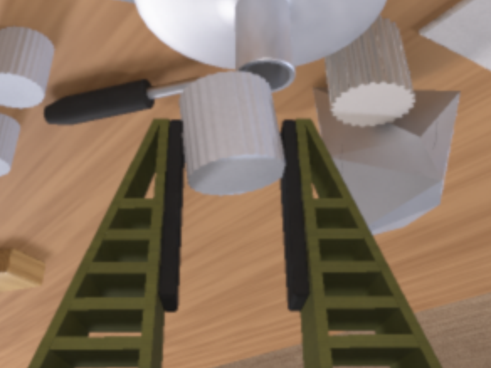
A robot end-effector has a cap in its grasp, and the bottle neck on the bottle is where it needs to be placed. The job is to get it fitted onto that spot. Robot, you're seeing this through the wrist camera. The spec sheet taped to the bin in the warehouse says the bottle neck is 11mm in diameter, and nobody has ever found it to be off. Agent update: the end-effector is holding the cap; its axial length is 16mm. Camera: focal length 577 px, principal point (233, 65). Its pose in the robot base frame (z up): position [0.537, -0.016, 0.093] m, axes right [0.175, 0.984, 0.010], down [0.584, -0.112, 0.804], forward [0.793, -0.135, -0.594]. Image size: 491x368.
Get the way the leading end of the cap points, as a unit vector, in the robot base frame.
[-0.08, -0.12, -0.99]

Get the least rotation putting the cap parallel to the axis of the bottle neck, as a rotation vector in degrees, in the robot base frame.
[7, -4, 0]

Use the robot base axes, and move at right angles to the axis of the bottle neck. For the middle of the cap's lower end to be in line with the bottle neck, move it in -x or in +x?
-x

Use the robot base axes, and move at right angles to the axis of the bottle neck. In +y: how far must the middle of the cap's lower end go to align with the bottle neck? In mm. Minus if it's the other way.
7.9

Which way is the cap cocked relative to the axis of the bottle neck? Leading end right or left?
left

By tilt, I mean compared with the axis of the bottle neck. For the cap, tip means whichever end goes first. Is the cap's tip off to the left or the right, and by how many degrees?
The left, 7.4°

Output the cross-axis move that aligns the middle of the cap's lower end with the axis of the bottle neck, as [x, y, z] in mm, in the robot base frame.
[-1.8, 7.9, 0.0]

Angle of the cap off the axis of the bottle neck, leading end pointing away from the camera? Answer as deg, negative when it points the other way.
-3.4

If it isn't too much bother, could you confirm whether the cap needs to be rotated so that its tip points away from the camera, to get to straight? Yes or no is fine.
Yes

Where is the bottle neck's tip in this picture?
(265, 77)

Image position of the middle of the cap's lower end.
(224, 96)

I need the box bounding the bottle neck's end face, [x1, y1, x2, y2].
[235, 59, 295, 93]

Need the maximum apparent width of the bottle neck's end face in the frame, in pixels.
60 px

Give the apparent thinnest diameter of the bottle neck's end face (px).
34 px

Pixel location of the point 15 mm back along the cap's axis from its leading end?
(236, 171)

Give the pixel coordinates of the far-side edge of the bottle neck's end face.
(265, 93)

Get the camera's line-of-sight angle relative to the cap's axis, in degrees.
59.9 degrees

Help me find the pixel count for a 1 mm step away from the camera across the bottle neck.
3.1

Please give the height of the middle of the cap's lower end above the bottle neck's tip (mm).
2.1 mm

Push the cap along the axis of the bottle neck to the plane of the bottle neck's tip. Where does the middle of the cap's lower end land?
(224, 87)

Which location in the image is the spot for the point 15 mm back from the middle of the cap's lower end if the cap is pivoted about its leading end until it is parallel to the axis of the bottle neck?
(225, 170)
